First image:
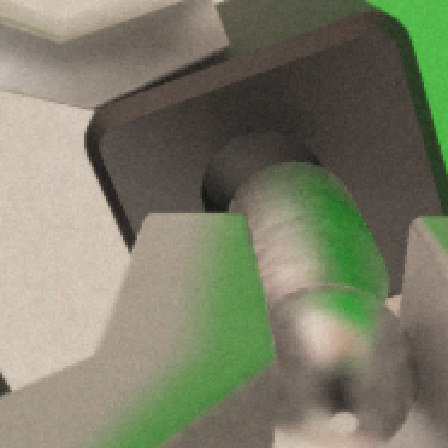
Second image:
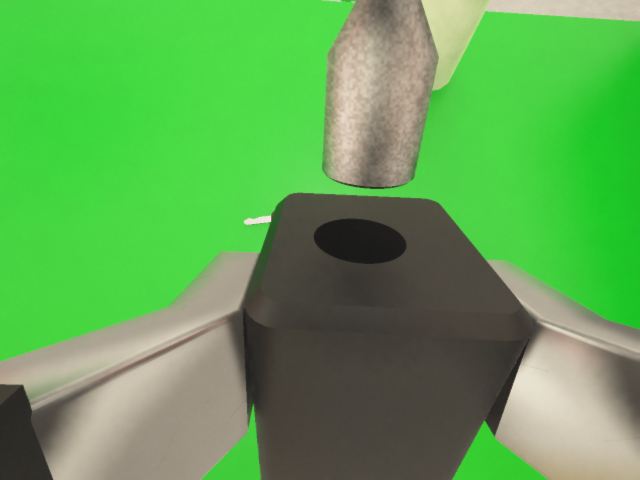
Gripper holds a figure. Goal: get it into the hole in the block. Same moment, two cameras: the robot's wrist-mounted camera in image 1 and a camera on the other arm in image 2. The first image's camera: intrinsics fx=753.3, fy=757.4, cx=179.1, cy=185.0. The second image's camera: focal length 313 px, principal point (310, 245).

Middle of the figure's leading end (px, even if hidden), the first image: (291, 221)
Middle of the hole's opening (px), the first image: (263, 191)
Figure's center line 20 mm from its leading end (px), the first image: (314, 311)
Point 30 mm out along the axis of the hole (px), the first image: (293, 312)
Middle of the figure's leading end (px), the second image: (367, 173)
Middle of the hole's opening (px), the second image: (359, 238)
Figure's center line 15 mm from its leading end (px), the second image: (380, 66)
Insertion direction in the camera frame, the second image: [-0.03, 0.86, 0.50]
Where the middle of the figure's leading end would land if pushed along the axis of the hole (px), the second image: (359, 232)
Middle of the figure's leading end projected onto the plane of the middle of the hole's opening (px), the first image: (280, 187)
